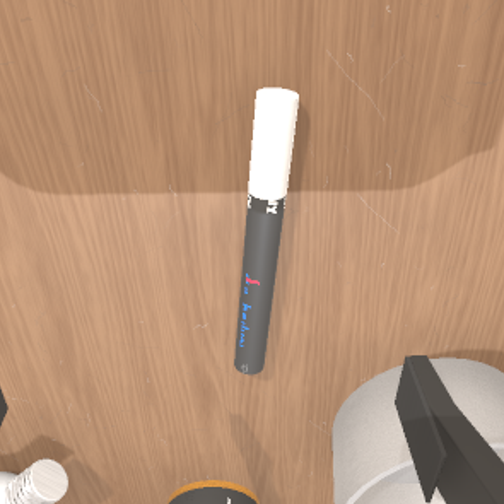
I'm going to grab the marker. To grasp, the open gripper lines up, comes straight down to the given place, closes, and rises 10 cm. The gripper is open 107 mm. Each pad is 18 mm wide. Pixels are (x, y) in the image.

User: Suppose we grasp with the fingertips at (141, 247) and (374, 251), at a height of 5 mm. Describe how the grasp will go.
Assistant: It's held firmly, and lifts cleanly.
